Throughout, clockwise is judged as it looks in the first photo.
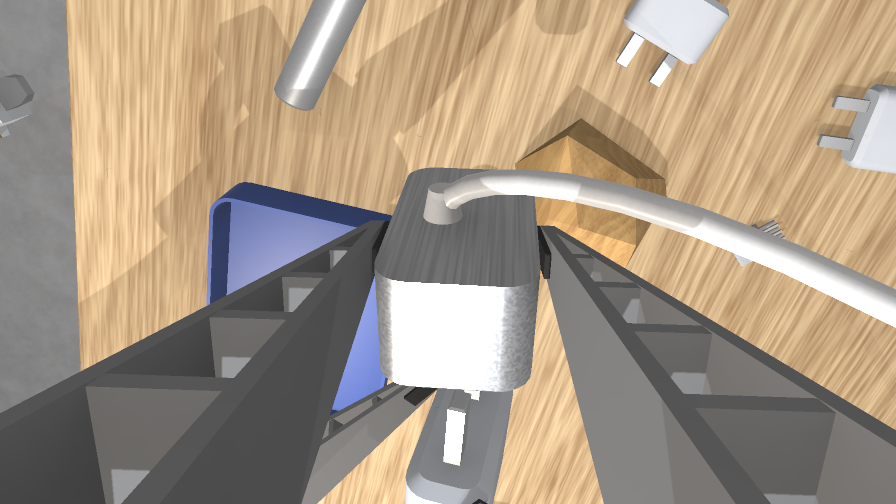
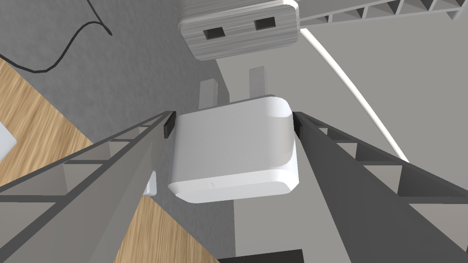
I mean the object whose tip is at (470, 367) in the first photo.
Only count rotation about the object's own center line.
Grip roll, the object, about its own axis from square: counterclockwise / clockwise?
clockwise
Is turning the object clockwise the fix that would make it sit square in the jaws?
no
